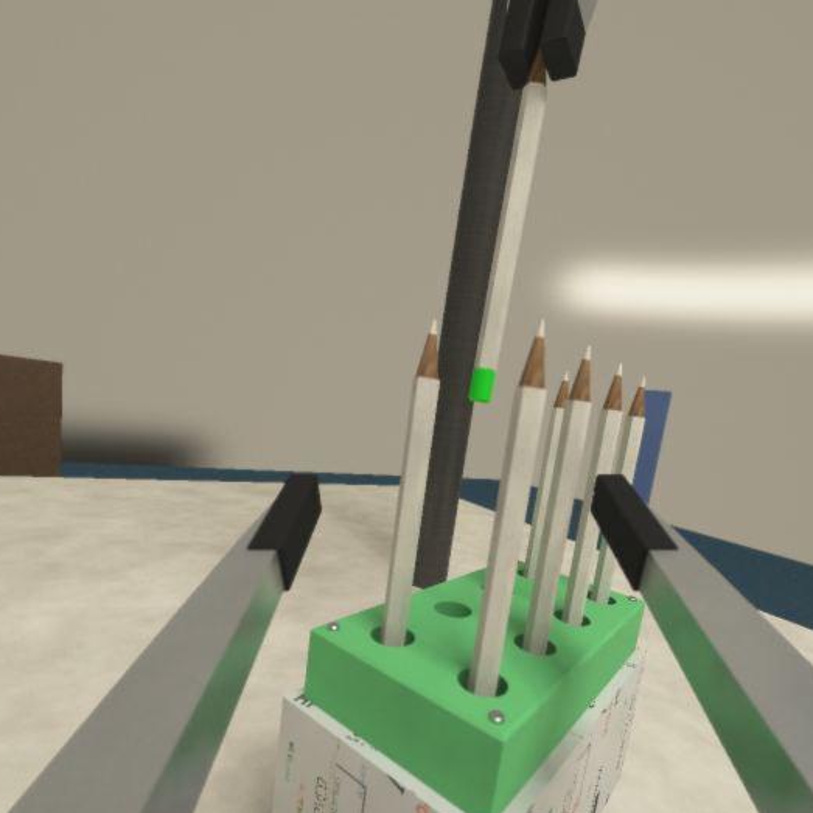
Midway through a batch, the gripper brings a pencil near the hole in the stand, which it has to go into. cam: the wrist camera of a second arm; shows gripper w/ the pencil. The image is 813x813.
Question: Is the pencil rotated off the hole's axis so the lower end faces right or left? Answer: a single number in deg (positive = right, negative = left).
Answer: -2
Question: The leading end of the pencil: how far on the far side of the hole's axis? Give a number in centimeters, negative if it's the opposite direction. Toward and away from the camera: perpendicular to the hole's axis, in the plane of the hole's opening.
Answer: 0.37
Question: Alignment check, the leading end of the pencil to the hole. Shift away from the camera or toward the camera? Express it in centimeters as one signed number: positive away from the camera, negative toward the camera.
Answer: -0.37
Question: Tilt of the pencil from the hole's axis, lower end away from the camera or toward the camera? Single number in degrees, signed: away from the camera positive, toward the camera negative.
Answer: 2
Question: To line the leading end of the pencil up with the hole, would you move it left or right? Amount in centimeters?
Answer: 0.20 cm right
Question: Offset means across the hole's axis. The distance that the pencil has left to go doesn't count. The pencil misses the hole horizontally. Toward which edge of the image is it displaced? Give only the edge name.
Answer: left
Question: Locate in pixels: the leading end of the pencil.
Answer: (478, 401)
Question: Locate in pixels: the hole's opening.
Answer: (452, 609)
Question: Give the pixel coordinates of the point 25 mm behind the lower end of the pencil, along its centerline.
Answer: (490, 336)
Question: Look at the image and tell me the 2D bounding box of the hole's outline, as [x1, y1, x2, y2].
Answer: [434, 601, 471, 617]
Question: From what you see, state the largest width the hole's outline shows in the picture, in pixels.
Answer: 38
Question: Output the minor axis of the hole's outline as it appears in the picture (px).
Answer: 15
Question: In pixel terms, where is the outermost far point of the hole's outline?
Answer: (453, 601)
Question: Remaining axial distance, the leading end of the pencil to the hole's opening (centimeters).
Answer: 8.50 cm
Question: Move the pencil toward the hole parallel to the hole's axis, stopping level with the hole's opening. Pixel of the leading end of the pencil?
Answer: (448, 604)
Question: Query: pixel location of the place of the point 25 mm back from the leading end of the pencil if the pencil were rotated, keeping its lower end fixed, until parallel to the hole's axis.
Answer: (488, 336)
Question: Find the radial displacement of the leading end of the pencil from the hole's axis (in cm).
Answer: 0.42
